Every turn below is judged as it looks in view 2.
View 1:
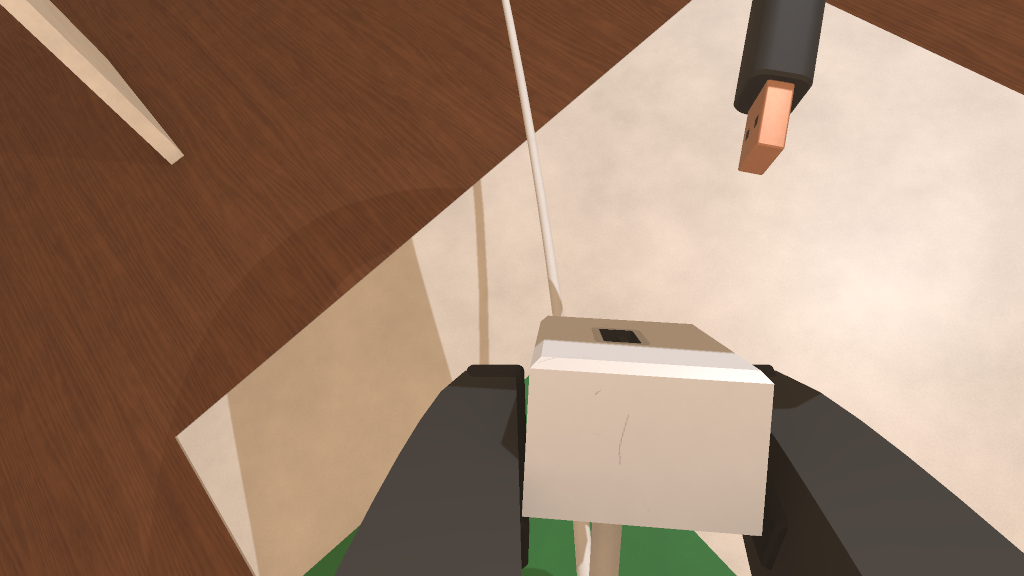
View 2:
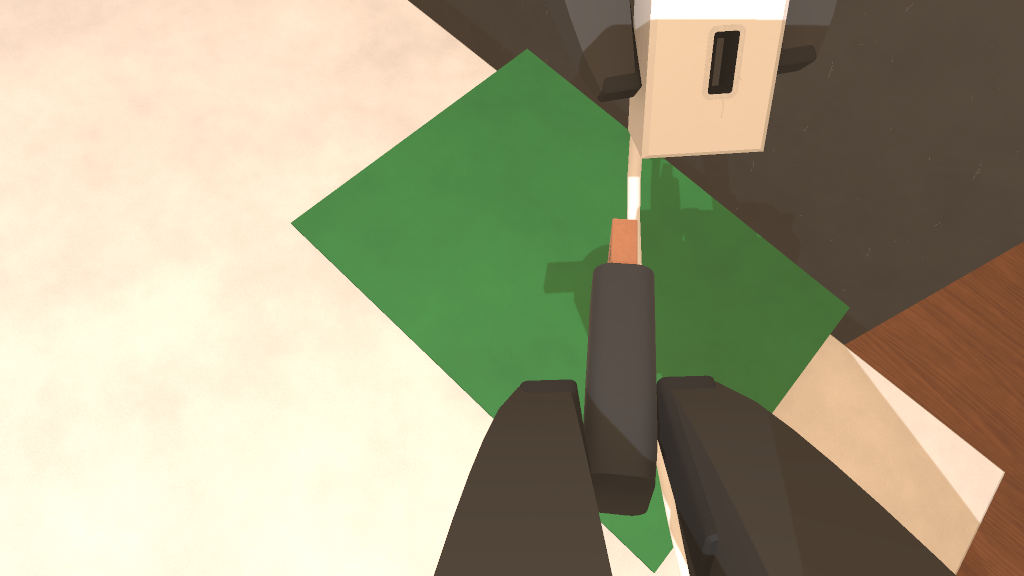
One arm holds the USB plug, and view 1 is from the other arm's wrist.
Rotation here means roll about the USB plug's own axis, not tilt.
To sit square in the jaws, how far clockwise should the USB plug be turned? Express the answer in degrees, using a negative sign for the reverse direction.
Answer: 2

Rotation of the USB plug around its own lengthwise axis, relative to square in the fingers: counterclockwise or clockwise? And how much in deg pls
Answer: counterclockwise, 2°
